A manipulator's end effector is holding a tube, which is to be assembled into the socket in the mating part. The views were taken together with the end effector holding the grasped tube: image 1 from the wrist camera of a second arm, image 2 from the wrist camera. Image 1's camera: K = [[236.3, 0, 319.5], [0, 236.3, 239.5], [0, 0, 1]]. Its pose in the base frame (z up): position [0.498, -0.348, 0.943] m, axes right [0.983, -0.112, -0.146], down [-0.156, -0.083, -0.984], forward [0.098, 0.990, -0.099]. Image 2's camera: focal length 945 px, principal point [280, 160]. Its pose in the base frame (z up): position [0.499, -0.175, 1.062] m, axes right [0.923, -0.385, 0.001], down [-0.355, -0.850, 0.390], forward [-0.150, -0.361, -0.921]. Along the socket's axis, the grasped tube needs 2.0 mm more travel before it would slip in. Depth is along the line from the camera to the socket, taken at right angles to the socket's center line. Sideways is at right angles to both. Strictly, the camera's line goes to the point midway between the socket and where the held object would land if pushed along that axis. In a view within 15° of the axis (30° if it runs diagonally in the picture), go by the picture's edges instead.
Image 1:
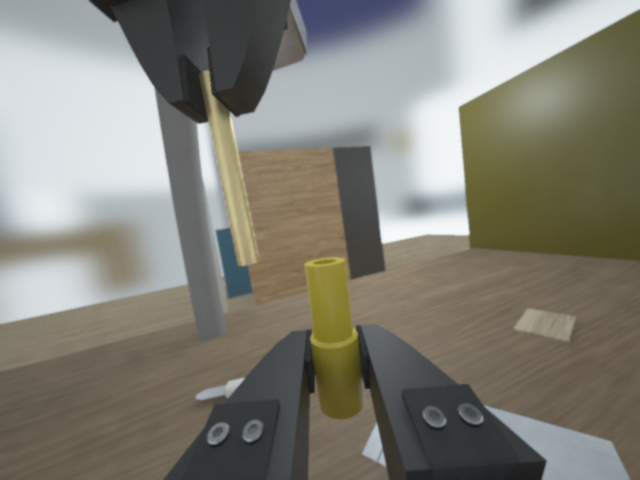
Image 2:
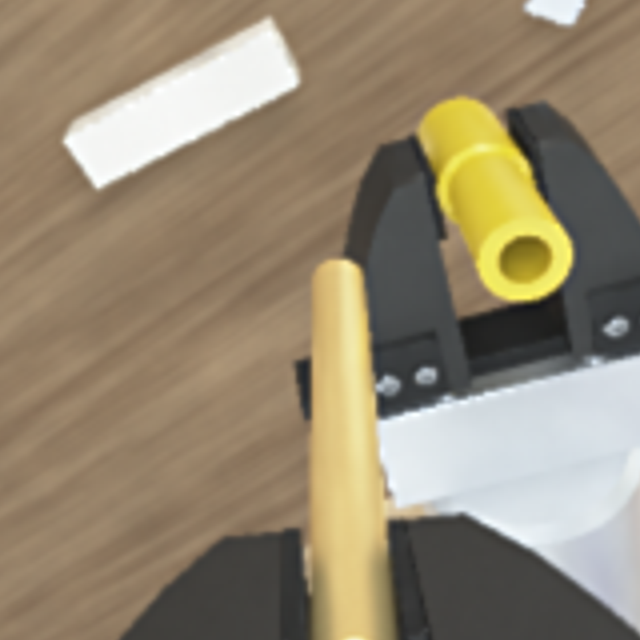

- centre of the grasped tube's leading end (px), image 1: [249, 263]
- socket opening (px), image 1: [324, 261]
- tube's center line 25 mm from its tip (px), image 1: [236, 201]
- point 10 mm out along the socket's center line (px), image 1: [321, 235]
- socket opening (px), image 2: [525, 259]
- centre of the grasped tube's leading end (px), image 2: [338, 282]
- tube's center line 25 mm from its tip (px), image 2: [342, 372]
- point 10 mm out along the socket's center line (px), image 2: [542, 290]
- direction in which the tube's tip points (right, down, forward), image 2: [0.03, -0.38, 0.93]
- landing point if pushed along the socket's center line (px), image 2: [337, 275]
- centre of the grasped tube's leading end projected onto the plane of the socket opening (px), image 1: [249, 268]
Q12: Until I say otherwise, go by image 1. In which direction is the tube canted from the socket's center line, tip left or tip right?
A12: right
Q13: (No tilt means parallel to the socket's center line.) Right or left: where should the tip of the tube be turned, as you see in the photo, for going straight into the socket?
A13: left
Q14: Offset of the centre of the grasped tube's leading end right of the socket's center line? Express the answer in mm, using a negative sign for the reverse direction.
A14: -29
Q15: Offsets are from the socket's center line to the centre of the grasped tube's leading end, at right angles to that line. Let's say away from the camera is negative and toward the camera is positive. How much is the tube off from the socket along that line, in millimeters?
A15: -11 mm
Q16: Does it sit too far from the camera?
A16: Yes.
